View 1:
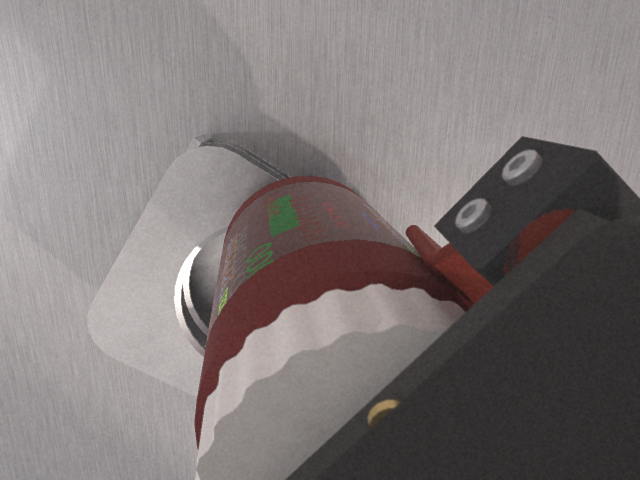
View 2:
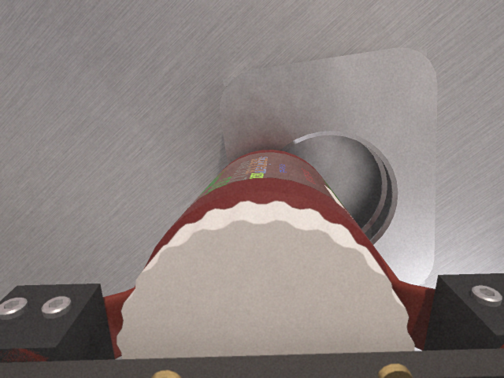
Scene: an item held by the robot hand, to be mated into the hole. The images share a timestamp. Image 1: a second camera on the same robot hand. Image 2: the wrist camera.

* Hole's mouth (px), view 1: [262, 303]
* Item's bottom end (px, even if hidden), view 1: [304, 253]
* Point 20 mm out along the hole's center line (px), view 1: [260, 329]
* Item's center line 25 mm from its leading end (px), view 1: [314, 282]
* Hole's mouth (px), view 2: [326, 201]
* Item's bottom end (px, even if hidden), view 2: [269, 210]
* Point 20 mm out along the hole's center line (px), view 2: [334, 217]
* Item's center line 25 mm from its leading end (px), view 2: [268, 229]
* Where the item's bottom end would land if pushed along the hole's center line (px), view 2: [268, 205]
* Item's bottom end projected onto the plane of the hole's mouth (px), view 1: [303, 247]

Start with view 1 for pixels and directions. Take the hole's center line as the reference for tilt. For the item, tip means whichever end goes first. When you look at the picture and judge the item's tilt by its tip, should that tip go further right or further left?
The tip should go further right.

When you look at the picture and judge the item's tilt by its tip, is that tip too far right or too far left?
The tip is too far left.

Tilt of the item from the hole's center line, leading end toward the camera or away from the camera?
Toward

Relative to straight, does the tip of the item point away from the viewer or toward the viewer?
toward

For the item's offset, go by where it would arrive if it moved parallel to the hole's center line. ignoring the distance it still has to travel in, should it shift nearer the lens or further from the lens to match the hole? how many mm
further from the lens, 23 mm
